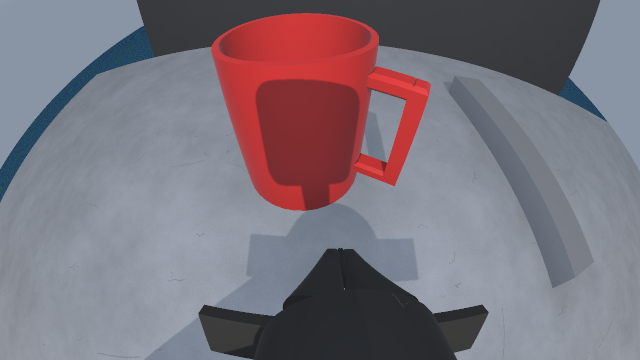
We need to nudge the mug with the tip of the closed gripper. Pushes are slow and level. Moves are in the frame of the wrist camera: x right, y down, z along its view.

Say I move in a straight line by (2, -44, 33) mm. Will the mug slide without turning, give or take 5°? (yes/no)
no

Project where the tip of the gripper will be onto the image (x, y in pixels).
(338, 175)

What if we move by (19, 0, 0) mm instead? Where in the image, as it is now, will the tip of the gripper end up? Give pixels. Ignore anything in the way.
(374, 252)

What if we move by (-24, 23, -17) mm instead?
(295, 303)

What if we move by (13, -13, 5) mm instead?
(362, 229)

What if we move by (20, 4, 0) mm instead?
(375, 259)
